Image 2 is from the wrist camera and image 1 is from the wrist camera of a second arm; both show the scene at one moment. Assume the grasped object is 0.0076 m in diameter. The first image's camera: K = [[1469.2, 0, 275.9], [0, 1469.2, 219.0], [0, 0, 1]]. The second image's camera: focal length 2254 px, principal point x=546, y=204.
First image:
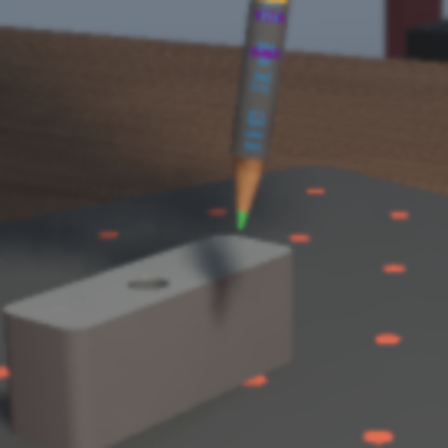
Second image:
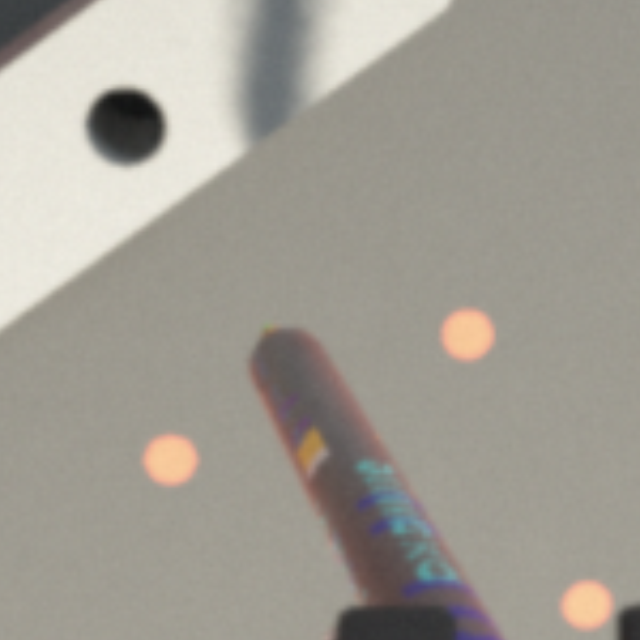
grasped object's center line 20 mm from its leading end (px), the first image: x=253, y=125
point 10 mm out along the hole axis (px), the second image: x=117, y=147
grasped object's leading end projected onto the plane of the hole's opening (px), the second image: x=270, y=286
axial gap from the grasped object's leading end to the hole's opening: 0.015 m
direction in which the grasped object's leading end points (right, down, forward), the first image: [-0.13, 0.98, 0.18]
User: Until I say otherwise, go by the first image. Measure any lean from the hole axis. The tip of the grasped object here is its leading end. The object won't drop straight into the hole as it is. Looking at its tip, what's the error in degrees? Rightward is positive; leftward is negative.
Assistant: -8.5°
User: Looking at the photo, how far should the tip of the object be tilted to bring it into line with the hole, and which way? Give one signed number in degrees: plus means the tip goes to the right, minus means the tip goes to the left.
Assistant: 8.5°
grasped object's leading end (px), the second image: x=267, y=327
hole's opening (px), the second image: x=125, y=126
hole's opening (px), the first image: x=147, y=283
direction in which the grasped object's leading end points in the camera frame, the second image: [-0.26, -0.21, 0.94]
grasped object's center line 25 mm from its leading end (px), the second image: x=306, y=398
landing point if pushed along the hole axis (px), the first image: x=241, y=302
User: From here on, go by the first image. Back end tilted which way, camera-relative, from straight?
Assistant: Away from the camera.
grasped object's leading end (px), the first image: x=240, y=228
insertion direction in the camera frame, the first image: [0.01, 0.97, 0.26]
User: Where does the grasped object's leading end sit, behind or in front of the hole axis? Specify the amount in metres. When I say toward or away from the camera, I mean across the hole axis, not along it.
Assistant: in front, 0.014 m
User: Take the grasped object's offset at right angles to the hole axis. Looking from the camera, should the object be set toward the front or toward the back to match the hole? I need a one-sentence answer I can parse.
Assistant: It should be set toward the back.
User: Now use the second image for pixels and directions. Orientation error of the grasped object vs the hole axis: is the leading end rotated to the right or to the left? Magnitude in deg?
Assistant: left, 9.2 deg
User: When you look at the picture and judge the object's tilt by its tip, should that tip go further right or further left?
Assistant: The tip should go further right.
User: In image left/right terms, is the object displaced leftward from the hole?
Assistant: No
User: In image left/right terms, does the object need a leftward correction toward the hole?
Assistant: Yes
